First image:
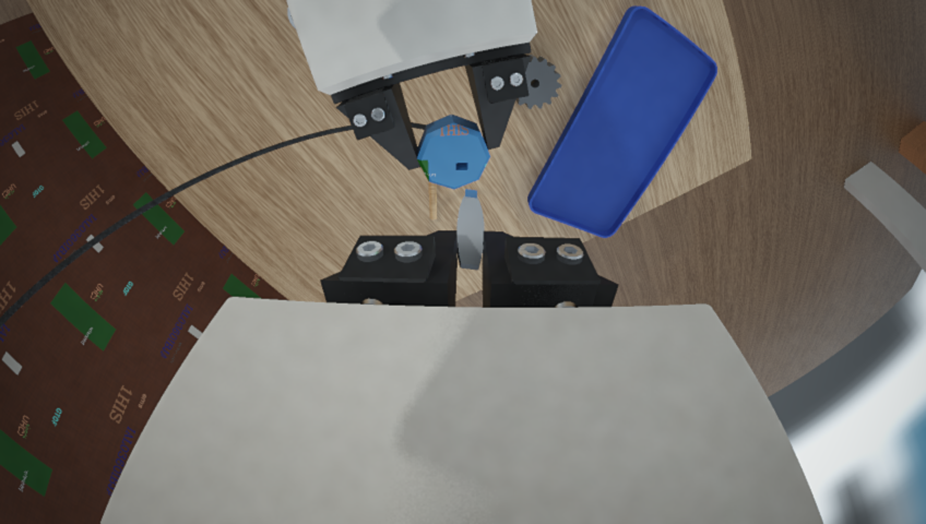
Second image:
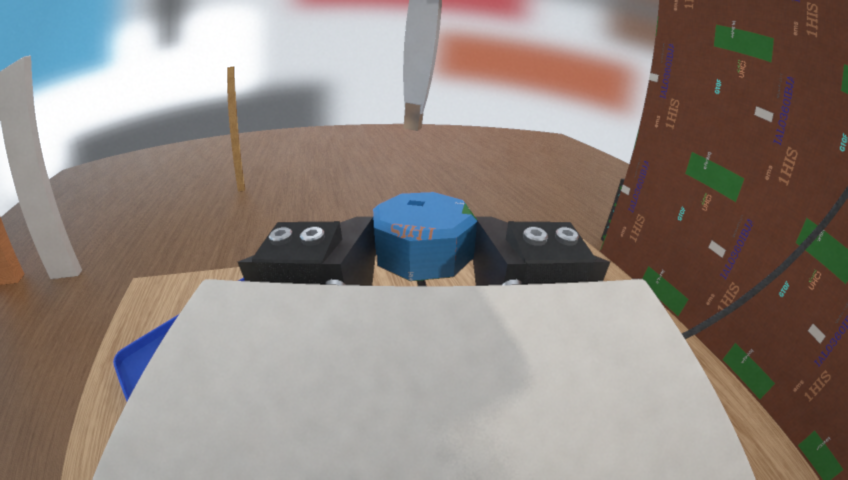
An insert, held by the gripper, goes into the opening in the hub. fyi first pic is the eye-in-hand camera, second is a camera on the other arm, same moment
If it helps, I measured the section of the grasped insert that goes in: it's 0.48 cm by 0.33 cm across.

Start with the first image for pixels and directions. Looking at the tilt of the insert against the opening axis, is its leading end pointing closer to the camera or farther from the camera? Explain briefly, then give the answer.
Leading end at (470,193)
50 mm back along its center line: (469,259)
If it were straight, that would be at (489,276)
The difference has a component of 18.6 px closer to the camera
At about 2.47 px/mm, that's 18.6 / 2.47 = 7.5 mm
Its rear end leans asin(7.5 / 50) = 9° that way, so its leading end points farther from the camera
Final answer: farther
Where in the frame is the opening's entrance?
(461,166)
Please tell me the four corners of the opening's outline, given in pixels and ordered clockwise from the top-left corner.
(456,162), (467,162), (467,170), (456,170)
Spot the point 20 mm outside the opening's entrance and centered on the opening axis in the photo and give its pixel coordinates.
(466,186)
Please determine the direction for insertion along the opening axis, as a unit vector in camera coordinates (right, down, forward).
[-0.10, -0.66, 0.75]
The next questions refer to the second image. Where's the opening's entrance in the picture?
(416,203)
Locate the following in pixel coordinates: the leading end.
(412,128)
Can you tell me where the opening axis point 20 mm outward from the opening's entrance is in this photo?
(416,144)
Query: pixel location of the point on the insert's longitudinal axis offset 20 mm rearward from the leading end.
(418,65)
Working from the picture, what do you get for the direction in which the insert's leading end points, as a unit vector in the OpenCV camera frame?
[-0.10, 0.78, 0.62]
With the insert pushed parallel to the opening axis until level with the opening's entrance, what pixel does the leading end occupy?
(412,202)
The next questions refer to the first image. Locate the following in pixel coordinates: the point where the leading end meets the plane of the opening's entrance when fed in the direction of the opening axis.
(464,167)
